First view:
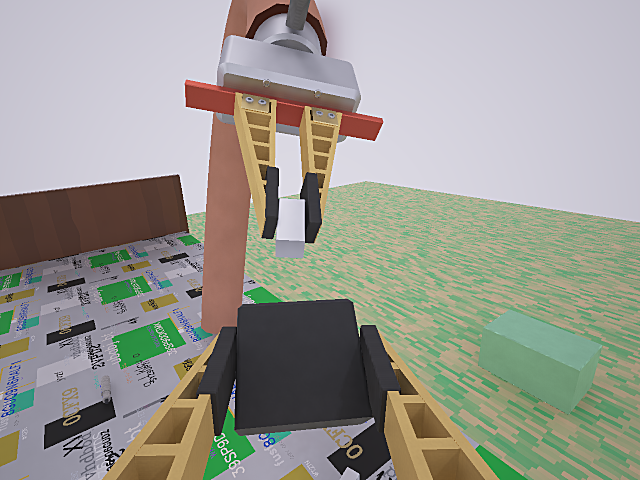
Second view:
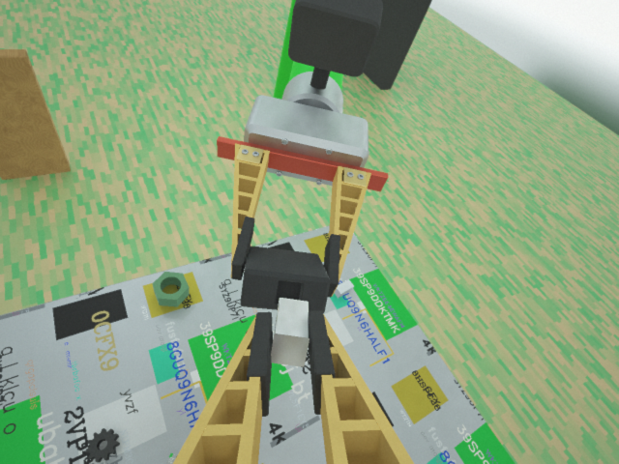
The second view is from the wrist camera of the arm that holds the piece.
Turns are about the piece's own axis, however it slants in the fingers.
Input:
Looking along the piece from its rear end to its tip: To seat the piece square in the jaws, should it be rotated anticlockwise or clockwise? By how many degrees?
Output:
9.0 degrees anticlockwise
